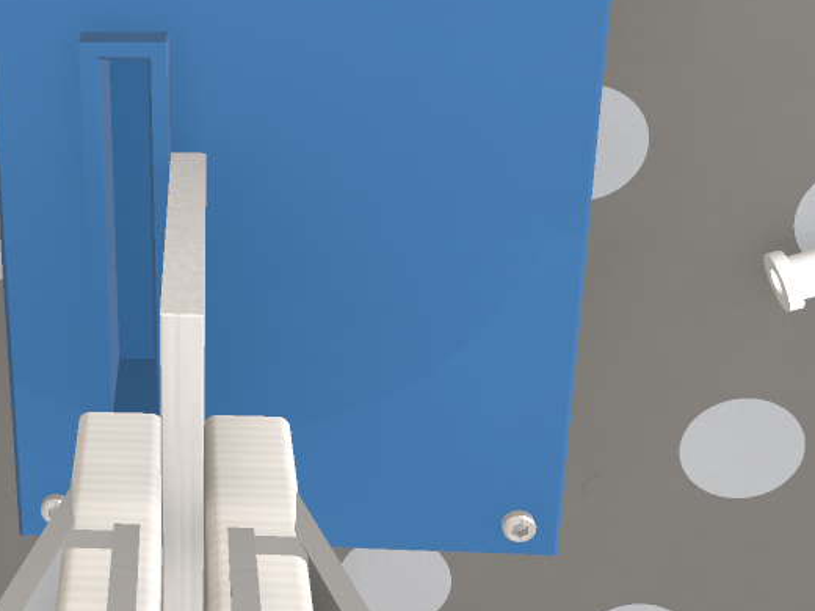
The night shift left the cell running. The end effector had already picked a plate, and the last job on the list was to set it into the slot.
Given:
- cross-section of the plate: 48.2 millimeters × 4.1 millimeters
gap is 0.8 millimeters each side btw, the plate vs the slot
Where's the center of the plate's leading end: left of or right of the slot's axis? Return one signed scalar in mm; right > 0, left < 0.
8.0

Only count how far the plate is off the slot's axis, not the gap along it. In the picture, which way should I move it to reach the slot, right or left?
left

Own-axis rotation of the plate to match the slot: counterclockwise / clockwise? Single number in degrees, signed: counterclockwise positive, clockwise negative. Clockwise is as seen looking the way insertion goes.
1

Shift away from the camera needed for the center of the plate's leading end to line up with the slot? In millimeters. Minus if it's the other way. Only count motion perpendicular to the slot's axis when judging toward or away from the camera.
-10.1

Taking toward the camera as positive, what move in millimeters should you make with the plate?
10.1 mm

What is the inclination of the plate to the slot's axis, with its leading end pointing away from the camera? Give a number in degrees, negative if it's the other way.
0

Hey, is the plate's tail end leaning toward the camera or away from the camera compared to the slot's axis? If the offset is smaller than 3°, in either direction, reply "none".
none
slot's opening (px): (128,250)
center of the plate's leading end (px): (188,328)
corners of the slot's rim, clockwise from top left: (98,60), (147,60), (155,422), (111,421)
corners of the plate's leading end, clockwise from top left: (171,151), (206,152), (204,489), (172,488)
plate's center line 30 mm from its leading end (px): (183,489)
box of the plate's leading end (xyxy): [171, 151, 206, 489]

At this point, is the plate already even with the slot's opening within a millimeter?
yes
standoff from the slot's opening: 0.2 mm
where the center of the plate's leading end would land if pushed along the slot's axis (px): (188,327)
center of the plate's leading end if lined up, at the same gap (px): (128,251)
